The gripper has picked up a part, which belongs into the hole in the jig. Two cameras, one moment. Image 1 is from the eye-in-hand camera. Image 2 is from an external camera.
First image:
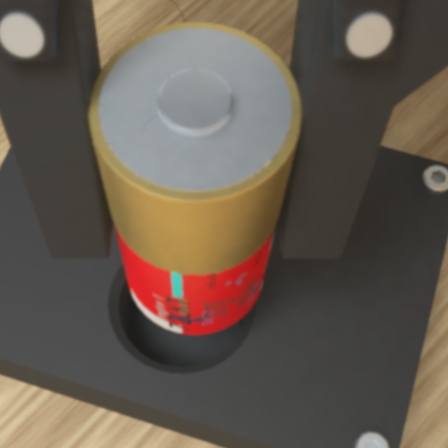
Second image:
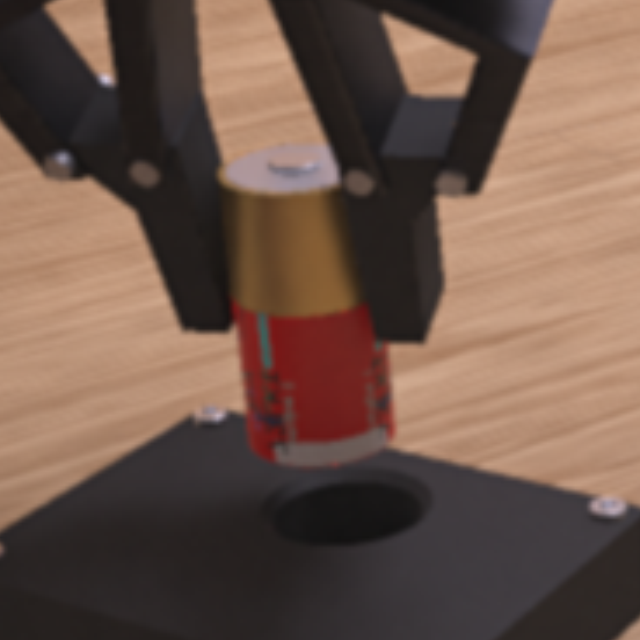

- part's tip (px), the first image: [195, 271]
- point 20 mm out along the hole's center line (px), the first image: [179, 263]
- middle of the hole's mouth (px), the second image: [346, 505]
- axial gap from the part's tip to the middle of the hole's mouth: 14.1 mm
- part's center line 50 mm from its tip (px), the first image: [195, 105]
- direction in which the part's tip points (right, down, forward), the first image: [0.00, 0.31, 0.95]
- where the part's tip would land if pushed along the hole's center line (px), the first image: [195, 297]
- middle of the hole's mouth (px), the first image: [181, 302]
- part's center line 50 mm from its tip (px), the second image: [295, 166]
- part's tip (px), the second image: [323, 436]
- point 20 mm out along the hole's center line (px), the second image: [337, 404]
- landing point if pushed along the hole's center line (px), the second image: [330, 507]
